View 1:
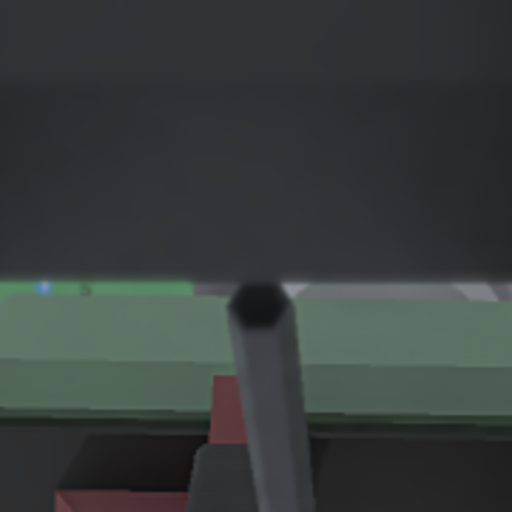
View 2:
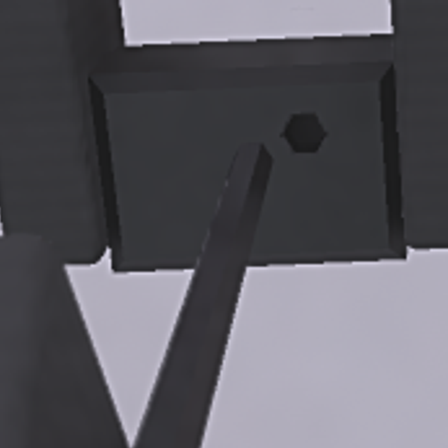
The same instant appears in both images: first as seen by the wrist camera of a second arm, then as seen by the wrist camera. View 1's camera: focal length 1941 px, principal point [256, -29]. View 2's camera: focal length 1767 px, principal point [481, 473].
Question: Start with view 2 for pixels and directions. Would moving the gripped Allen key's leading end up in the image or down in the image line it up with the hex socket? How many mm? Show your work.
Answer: Tip at [253, 160], hex socket at [304, 134]
Gap along the axis ≈ 12.0 mm
Pushed straight in, it lands at [265, 130]
Its miss has a component of 4.0 px up in the image
Scale that way ≈ 11.14 px/mm
Offset = 4.0 / 11.14 = 0.4 mm
Answer: 0.4 mm down
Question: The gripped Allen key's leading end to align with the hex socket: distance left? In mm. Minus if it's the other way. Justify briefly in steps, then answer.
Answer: Tip at [253, 160], hex socket at [304, 134]
Gap along the axis ≈ 12.0 mm
Pushed straight in, it lands at [265, 130]
Its miss has a component of 38.1 px left
Scale that way ≈ 11.18 px/mm
Offset = 38.1 / 11.18 = 3.4 mm
Answer: -3.4
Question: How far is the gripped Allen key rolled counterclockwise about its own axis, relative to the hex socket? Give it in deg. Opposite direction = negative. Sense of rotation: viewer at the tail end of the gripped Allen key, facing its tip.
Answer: 0
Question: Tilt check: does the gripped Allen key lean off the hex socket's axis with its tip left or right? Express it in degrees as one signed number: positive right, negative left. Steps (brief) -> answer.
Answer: Tip at [253, 160]
50 mm back along its center line: [195, 352]
If it were straight, that would be at [169, 352]
The difference has a component of 25.8 px right
At about 17.54 px/mm, that's 25.8 / 17.54 = 1.5 mm
Its tail end leans asin(1.5 / 50) = 2° that way, so its tip points left
Answer: -2
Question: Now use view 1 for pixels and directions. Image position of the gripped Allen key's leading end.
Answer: [259, 304]
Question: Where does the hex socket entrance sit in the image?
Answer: [328, 177]
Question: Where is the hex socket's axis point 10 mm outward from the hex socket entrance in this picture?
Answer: [327, 277]
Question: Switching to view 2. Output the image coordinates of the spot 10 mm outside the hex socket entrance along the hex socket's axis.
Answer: [296, 159]
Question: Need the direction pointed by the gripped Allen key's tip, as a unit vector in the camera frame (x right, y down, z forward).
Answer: [-0.05, -0.38, 0.92]
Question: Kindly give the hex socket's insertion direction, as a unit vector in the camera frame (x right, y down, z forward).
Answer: [-0.02, -0.38, 0.92]
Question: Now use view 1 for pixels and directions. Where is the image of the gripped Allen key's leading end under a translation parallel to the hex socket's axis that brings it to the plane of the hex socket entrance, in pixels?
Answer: [252, 187]
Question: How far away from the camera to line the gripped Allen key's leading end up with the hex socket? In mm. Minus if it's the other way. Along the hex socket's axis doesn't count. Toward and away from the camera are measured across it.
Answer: 0.4
